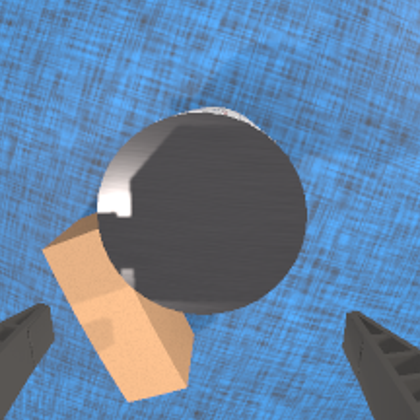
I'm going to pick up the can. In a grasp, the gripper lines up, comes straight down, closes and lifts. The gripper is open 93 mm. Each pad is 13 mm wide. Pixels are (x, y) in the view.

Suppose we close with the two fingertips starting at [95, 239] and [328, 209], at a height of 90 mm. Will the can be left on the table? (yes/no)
no
